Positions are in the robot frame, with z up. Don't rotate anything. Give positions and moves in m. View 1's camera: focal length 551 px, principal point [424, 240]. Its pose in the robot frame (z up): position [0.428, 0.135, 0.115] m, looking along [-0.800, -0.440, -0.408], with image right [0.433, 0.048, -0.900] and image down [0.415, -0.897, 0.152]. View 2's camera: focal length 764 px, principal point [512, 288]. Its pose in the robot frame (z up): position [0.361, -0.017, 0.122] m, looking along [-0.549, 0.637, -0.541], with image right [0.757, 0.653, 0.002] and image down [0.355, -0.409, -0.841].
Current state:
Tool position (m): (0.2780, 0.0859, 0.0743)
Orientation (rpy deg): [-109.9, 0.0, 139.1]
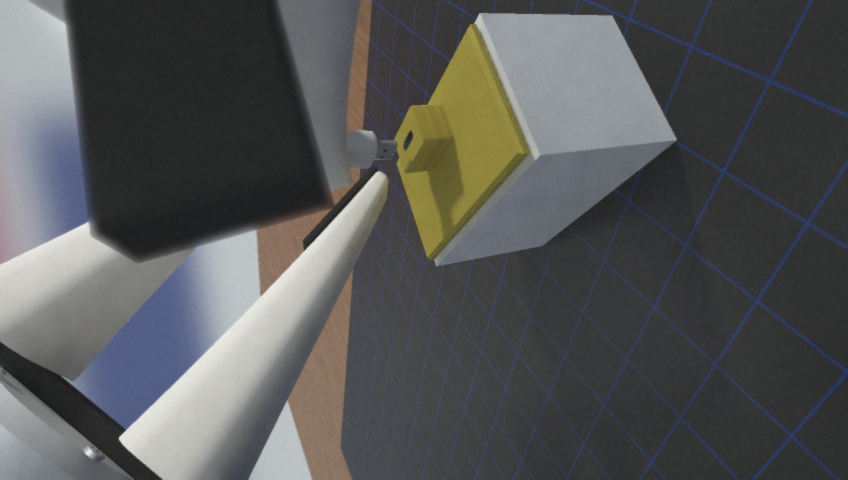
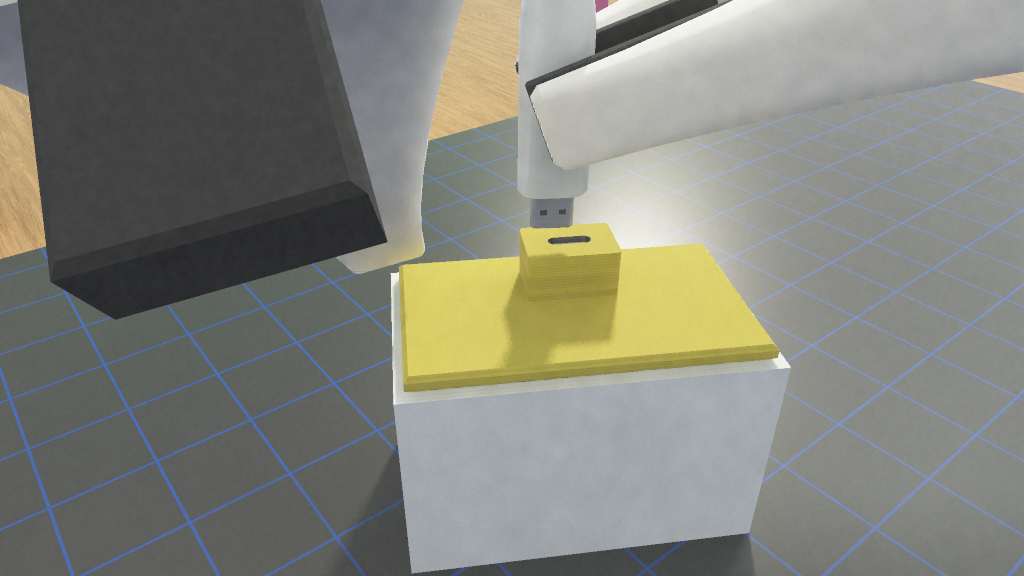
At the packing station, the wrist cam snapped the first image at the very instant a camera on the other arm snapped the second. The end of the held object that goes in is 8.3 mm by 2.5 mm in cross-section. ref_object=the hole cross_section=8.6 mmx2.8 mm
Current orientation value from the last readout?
[-109.9, 0.0, 139.1]
